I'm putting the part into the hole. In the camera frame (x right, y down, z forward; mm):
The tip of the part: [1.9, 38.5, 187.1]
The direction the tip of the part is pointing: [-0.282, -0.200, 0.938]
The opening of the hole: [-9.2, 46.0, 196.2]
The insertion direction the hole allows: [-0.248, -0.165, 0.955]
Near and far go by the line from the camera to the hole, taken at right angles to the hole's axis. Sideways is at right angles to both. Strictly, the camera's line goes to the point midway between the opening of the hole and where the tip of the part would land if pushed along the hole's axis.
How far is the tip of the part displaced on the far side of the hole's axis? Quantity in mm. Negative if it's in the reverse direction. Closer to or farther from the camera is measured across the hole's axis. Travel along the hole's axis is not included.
-3
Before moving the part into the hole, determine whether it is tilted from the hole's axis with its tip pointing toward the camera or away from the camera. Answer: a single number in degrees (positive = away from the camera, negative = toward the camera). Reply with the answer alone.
-3
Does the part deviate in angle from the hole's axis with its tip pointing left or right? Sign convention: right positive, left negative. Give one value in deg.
-1
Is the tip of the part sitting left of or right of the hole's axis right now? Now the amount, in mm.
12 mm right
